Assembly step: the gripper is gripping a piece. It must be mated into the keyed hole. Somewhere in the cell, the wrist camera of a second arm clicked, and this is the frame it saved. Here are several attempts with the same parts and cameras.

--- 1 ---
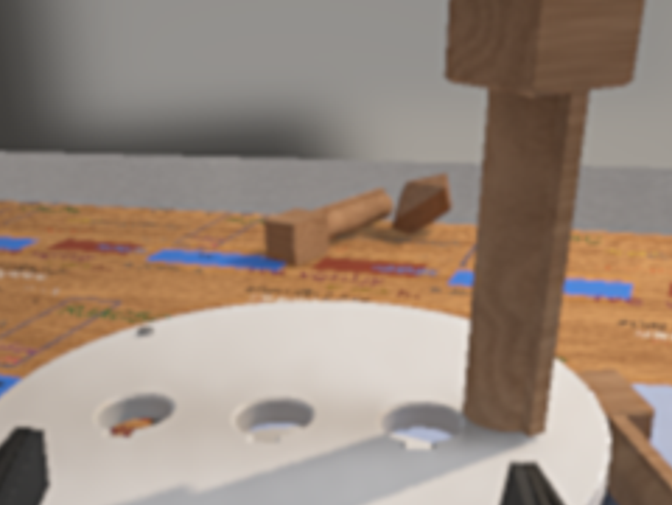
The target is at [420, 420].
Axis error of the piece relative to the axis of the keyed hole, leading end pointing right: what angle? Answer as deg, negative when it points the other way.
-2.4
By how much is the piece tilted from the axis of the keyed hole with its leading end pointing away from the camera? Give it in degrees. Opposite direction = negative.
1.4
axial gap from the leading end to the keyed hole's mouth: 2 mm

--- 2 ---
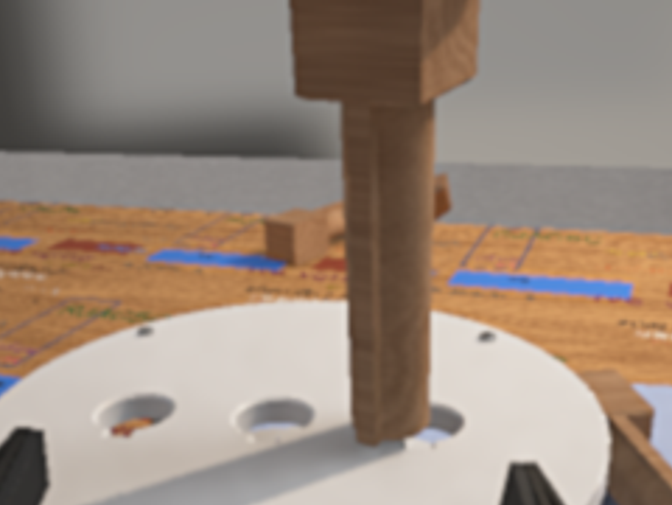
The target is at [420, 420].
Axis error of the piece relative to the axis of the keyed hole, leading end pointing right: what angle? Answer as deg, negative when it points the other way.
-0.1
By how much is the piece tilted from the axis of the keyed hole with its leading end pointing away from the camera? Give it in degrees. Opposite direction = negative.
5.5
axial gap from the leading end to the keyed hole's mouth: 4 mm
